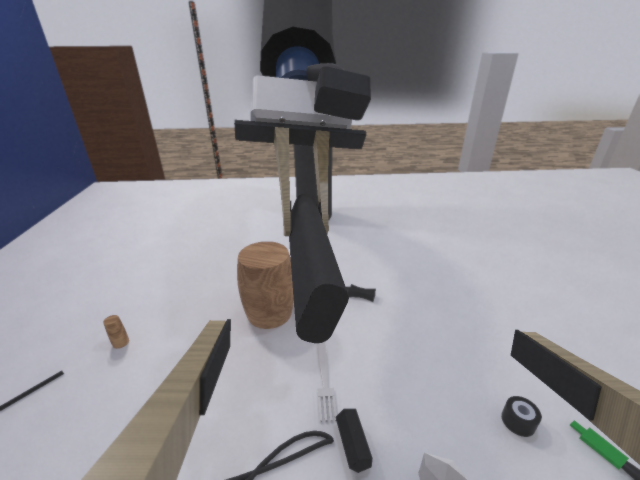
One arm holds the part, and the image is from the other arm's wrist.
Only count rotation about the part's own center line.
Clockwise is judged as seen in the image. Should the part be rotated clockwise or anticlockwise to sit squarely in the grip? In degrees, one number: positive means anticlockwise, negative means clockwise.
17
